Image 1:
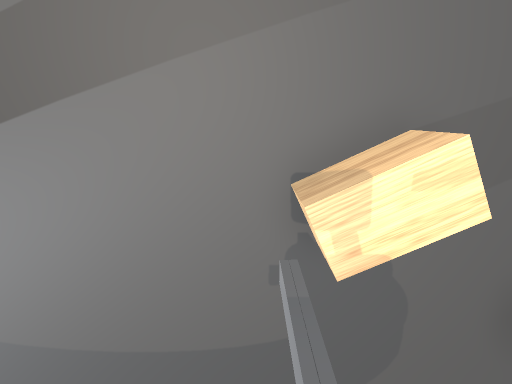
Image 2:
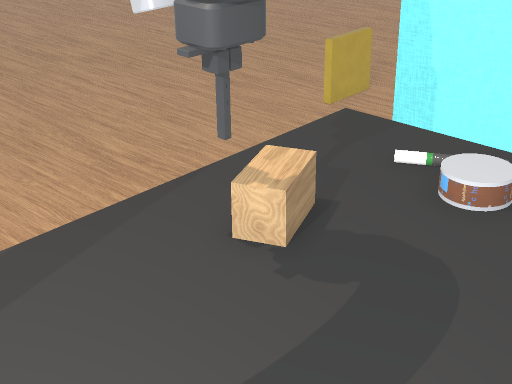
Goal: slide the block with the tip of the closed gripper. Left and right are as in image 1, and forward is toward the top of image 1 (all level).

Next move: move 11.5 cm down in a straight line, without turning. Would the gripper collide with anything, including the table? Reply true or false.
false
